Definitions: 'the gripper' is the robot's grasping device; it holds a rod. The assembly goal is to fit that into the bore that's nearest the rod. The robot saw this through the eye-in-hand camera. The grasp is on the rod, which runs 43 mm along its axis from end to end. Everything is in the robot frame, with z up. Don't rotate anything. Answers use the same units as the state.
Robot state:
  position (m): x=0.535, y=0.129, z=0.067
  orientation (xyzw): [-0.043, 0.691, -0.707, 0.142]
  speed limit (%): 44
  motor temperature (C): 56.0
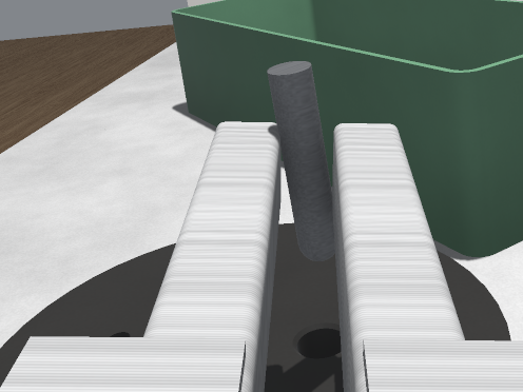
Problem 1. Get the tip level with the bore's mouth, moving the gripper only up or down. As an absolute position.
x=0.535, y=0.129, z=0.043
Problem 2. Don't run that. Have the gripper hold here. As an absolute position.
x=0.535, y=0.129, z=0.067
